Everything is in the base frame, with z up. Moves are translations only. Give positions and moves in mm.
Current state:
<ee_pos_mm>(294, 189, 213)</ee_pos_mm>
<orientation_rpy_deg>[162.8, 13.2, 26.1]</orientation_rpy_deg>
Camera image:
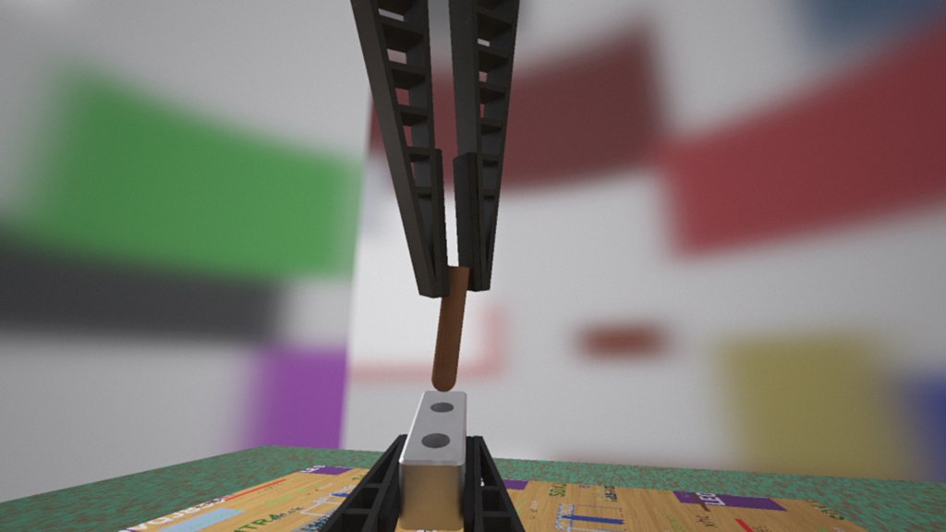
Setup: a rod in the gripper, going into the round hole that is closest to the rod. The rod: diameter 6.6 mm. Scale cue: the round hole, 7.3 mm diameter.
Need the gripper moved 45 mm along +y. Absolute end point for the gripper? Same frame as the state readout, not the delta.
(294, 234, 213)
